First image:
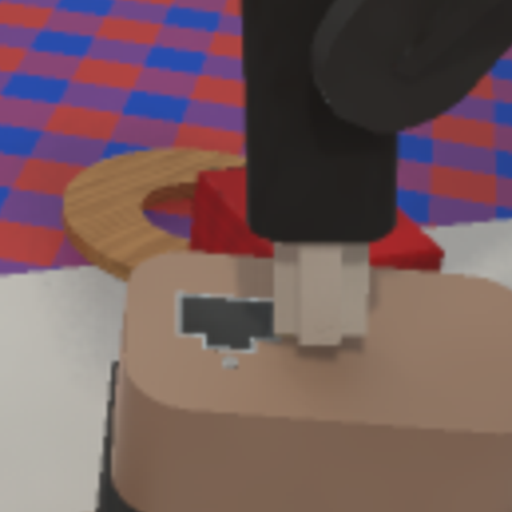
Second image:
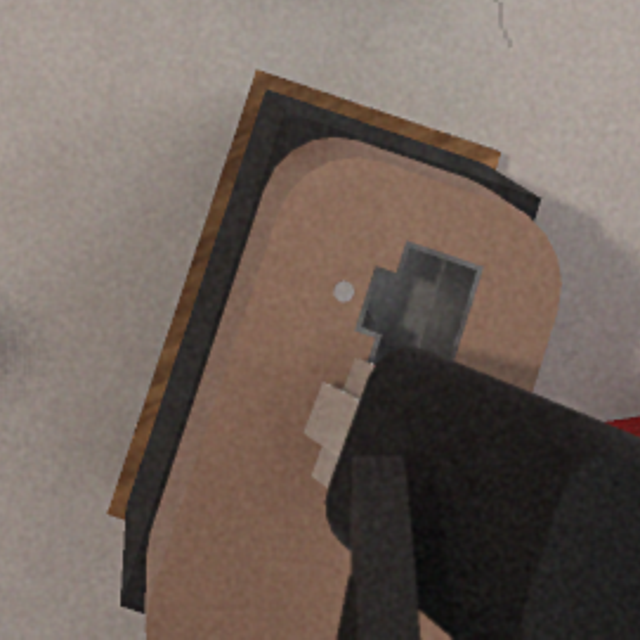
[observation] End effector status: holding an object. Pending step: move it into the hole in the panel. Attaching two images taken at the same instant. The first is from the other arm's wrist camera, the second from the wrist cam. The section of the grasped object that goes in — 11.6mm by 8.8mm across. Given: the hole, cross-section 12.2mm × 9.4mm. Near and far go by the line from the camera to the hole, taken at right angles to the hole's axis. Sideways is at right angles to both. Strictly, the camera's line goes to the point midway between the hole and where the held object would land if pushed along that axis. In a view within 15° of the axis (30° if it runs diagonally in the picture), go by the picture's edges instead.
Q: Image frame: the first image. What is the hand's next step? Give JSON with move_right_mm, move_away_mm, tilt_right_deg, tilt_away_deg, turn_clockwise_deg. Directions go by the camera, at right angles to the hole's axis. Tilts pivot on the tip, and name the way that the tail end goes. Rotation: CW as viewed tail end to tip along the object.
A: {"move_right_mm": -11.6, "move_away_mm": 1.3, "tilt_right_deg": 9, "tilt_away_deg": -7, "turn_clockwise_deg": -5}
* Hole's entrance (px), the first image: (228, 317)
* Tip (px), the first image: (320, 321)
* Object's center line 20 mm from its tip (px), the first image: (321, 180)
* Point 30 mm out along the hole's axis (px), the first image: (258, 124)
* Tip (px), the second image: (362, 427)
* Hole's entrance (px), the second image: (424, 318)
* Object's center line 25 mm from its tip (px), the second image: (452, 481)
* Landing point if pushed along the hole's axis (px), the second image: (358, 418)
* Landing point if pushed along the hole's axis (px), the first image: (316, 341)
